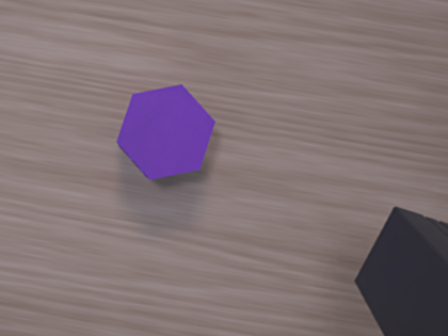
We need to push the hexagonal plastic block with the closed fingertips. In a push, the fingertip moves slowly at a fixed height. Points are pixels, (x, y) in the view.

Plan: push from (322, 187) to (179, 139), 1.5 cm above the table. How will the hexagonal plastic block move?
It slides along with almost no turn.

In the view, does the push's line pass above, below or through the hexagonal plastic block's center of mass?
Through it

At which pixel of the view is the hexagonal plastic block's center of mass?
(163, 134)
